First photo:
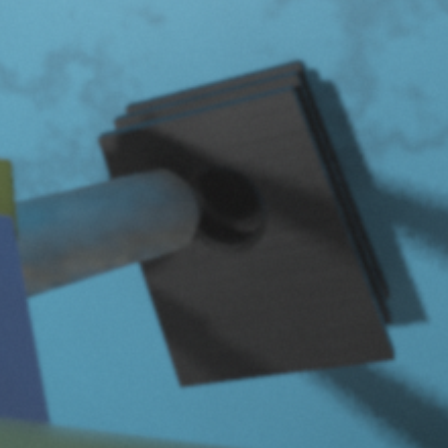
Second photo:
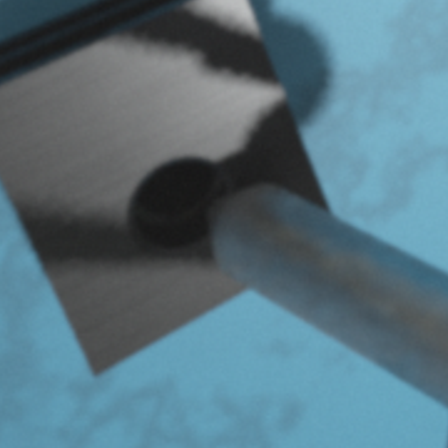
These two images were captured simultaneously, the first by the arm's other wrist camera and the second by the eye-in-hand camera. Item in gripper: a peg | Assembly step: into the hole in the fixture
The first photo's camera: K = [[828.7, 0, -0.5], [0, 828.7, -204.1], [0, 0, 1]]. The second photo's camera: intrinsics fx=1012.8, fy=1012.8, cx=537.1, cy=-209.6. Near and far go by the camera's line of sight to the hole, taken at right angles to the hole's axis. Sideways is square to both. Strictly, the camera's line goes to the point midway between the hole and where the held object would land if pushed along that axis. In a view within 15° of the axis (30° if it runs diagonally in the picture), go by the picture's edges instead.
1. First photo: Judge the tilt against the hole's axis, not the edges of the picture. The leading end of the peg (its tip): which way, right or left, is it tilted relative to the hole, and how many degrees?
Right, 28°
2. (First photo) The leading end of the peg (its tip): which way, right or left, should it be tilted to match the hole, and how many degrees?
Left, 28°
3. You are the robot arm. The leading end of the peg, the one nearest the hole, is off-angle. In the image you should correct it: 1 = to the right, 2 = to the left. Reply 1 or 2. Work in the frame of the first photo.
2
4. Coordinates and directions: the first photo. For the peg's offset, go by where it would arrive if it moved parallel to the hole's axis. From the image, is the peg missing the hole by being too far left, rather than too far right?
Yes
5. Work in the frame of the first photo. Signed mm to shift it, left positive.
-6.0 mm
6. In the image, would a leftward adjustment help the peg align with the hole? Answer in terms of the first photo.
No
